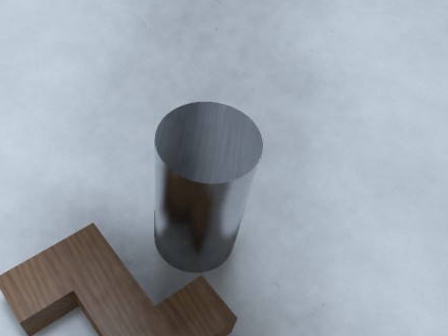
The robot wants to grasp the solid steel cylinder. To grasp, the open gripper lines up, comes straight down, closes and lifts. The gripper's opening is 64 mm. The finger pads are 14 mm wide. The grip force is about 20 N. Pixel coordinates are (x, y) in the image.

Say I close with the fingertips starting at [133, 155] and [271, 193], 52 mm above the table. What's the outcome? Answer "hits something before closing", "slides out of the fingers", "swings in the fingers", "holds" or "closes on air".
holds
